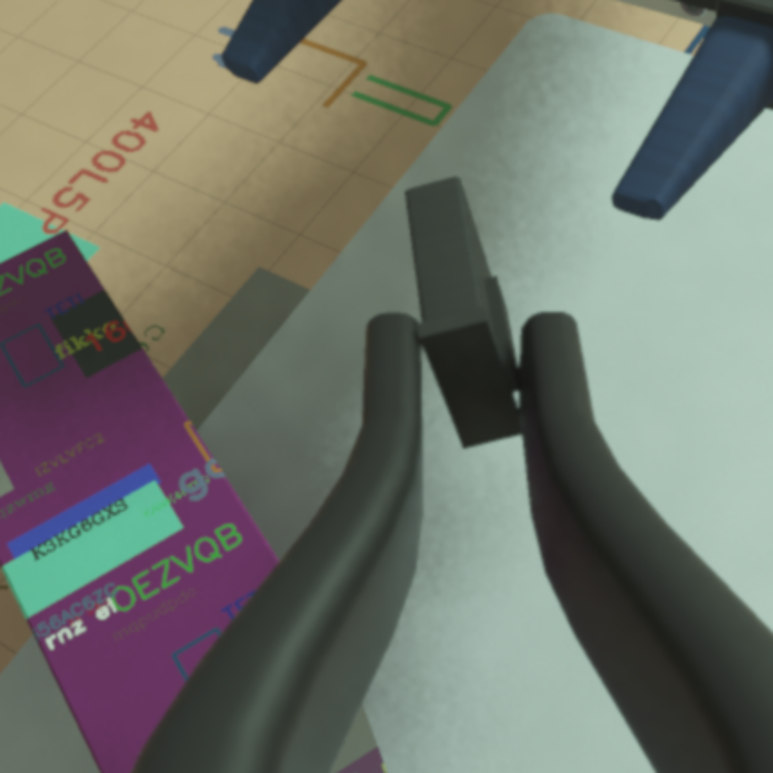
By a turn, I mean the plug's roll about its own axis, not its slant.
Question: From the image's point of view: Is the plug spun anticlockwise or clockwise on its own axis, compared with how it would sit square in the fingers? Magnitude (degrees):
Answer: Anticlockwise, 15°

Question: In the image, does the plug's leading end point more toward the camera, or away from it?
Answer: Away

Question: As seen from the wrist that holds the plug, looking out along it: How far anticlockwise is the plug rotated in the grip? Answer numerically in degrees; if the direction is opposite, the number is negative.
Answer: 15

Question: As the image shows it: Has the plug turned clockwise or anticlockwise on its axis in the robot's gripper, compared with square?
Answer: Anticlockwise
